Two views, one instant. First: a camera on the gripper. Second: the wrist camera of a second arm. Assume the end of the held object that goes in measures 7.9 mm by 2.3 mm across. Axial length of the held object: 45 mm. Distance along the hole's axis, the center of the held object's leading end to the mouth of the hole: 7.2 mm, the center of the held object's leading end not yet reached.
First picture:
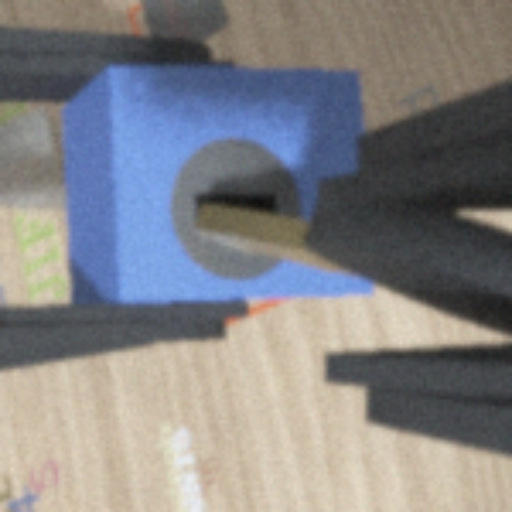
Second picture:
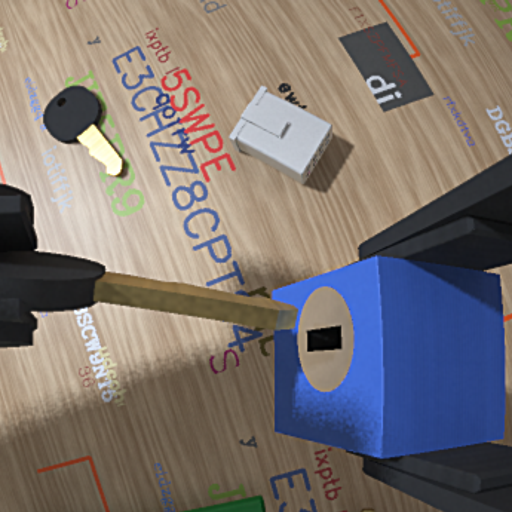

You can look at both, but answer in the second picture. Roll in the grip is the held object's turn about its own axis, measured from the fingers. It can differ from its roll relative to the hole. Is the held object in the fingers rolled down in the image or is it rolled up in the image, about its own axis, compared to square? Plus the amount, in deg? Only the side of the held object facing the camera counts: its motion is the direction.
19 degrees down
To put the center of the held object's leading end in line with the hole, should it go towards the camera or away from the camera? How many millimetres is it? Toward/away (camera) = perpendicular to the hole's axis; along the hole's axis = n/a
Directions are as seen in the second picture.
4.5 mm away
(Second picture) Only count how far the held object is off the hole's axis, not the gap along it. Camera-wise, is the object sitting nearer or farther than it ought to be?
nearer
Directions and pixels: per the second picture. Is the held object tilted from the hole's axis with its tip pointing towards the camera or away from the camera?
towards
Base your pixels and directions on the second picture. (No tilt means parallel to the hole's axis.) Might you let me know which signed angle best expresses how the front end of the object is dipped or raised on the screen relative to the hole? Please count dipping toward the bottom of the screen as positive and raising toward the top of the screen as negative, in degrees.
+9°
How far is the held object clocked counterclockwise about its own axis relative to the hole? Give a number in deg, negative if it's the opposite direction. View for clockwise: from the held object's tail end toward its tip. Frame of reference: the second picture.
-20
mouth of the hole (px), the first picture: (236,208)
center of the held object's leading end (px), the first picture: (216,228)
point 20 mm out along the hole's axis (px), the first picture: (319,186)
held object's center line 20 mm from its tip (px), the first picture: (351,254)
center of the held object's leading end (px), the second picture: (294,316)
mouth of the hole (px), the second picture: (323,339)
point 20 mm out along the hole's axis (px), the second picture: (180,338)
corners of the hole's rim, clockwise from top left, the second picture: (307,330), (341,325), (342,349), (307,351)
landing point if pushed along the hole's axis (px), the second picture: (343,318)
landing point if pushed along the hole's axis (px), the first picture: (192,233)
